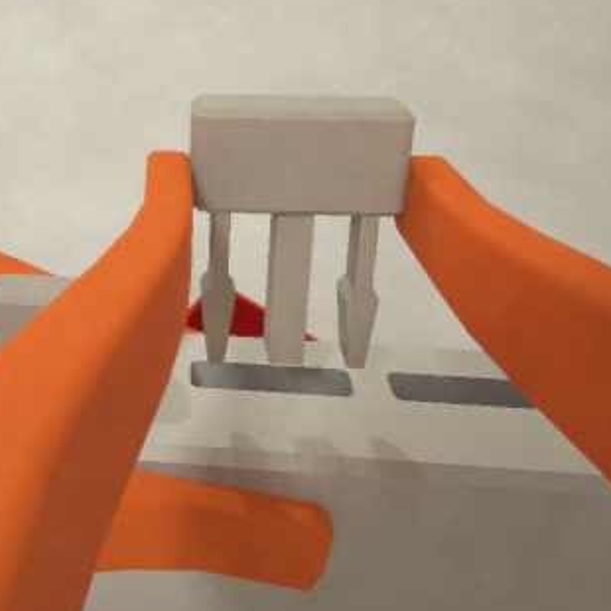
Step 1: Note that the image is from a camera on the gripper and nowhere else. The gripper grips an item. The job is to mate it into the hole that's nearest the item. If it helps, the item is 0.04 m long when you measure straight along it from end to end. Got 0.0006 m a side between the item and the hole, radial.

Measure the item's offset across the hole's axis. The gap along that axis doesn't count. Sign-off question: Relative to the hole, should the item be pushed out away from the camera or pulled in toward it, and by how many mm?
Out away from the camera, 10.0 mm
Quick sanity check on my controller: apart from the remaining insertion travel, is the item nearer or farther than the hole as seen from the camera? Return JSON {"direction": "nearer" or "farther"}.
{"direction": "nearer"}
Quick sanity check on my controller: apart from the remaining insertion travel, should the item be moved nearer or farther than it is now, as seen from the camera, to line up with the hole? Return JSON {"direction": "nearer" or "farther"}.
{"direction": "farther"}
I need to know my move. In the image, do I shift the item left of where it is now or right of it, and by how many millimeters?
Left of it, 1.7 mm
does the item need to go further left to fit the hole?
yes
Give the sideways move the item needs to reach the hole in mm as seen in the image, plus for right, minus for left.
-1.7 mm
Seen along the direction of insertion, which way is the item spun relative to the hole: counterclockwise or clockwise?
It's spun counterclockwise.
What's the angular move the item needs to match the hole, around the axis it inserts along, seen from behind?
2 degrees clockwise
